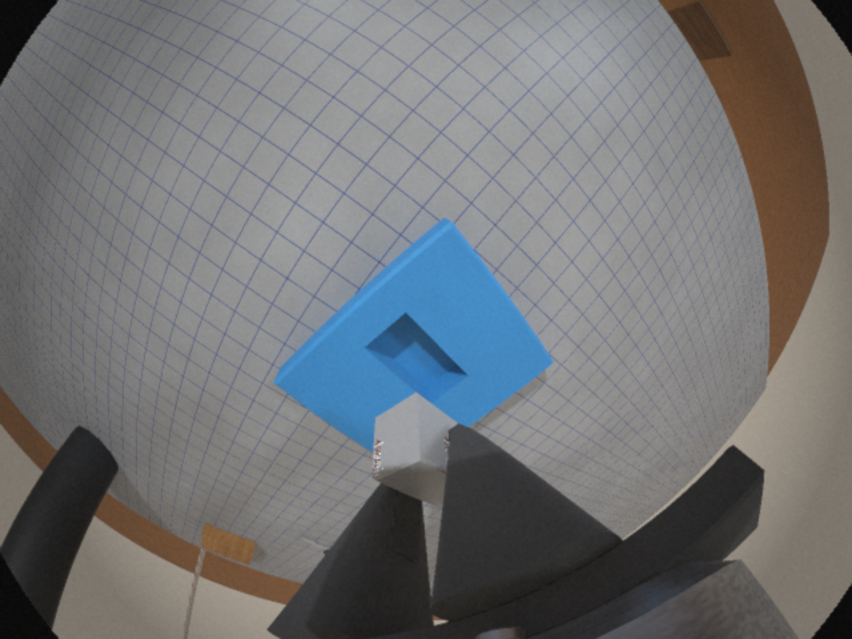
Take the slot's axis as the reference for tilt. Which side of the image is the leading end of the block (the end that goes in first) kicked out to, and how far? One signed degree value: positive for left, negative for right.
-6°
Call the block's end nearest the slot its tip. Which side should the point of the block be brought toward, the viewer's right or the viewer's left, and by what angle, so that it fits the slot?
The viewer's left, 6°
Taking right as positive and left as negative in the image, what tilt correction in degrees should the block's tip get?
-6°
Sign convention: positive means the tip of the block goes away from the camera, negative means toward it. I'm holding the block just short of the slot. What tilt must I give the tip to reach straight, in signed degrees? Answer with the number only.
6
